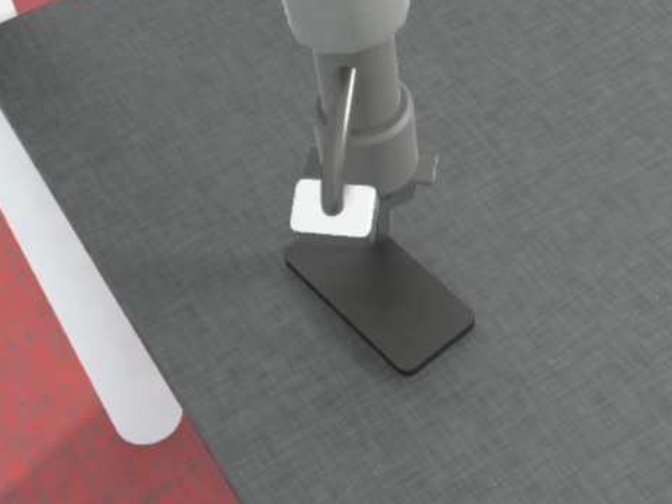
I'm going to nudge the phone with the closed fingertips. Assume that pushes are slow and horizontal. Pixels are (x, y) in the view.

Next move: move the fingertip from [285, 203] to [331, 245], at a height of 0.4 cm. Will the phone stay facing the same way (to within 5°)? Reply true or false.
true
